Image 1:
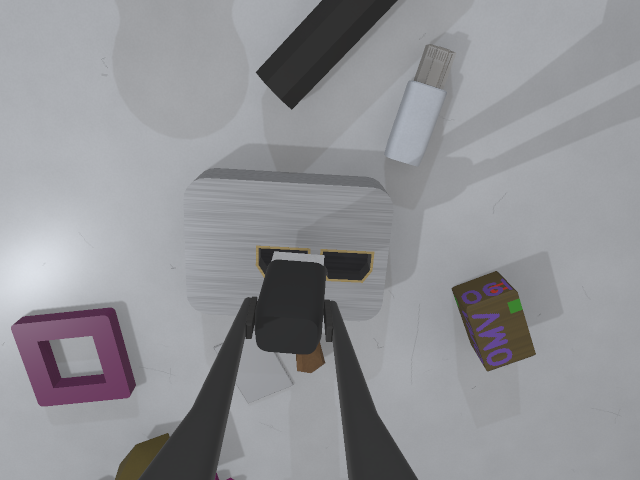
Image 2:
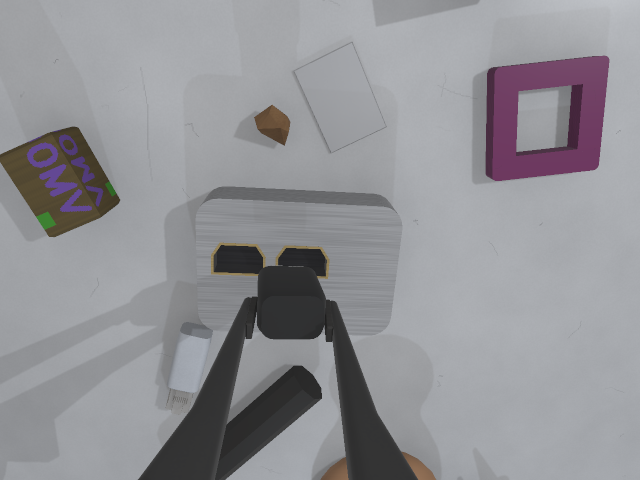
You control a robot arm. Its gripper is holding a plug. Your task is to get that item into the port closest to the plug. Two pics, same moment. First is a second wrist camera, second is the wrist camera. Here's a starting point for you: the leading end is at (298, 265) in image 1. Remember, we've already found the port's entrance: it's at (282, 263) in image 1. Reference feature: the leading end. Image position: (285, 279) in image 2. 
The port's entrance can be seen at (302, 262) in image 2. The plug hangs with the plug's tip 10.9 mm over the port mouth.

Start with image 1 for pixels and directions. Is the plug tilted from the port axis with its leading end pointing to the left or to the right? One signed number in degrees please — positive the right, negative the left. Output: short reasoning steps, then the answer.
Leading end at (298, 265)
30 mm back along its center line: (291, 308)
If it were straight, that would be at (297, 297)
The difference has a component of 4.6 px to the left
At about 2.84 px/mm, that's 4.6 / 2.84 = 1.6 mm
Its rear end leans asin(1.6 / 30) = 3° that way, so its leading end points to the right
Final answer: 3
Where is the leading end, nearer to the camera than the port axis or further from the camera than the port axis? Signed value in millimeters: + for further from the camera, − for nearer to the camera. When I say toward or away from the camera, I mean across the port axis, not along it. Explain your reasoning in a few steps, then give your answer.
Image 1: leading end at (298, 265), port at (282, 263)
Image 2: leading end at (285, 279), port at (302, 262)
Let g be the gap along the axis, d the offset away from image 1's camera, and s the offset to the right in image 1
s ≈ 6.8 mm
In image 1 it looks 0.2 mm out along the axis: 0.38 g + 0.93 d - 0.04 s = 0.2
In image 2 it looks 6.9 mm out along the axis: 0.38 g - 0.92 d - 0.13 s = 6.9
Solving: g = 10.9 mm, d = -4.0 mm
Final answer: -4.0
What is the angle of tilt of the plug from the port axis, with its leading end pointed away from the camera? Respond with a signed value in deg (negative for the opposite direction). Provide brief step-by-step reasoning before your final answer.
If it were straight, the plug would be seen about 22° from end-on
It's seen about 31° from end-on
Its rear end leans 31 - 22 = 9° further from the camera, so its leading end points nearer to the camera
Final answer: -9
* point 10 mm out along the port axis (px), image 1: (281, 272)
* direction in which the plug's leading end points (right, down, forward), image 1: [0.05, -0.47, 0.88]
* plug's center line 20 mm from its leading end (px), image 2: (288, 294)
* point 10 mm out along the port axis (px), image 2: (302, 271)
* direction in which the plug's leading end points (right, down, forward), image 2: [-0.12, -0.20, 0.97]
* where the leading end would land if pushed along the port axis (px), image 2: (286, 269)
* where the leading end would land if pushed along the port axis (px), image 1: (299, 256)
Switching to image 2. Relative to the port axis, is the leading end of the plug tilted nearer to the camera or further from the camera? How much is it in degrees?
9° further
